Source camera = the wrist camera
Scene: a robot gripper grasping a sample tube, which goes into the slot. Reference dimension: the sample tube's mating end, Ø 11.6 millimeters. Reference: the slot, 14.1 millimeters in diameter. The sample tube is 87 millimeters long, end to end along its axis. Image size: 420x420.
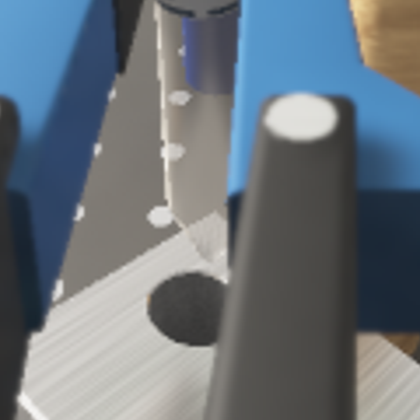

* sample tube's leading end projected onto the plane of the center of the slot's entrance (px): (200, 317)
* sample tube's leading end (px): (211, 254)
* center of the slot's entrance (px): (196, 306)
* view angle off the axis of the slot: 48°

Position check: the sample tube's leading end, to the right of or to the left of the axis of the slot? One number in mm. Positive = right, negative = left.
0.9

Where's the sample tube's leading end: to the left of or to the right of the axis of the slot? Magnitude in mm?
right, 0.9 mm
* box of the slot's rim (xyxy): [148, 271, 243, 344]
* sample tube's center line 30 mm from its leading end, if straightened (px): (243, 67)
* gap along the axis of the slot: 10.9 mm

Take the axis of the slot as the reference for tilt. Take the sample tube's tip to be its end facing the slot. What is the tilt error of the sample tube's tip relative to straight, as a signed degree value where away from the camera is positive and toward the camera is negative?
+7°

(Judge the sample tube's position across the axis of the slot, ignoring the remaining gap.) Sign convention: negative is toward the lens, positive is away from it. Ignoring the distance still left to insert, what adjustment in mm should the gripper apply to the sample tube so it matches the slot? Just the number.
1.9

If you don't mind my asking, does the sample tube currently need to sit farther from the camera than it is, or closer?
farther

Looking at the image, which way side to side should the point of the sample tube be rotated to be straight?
Left

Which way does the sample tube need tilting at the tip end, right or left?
Left
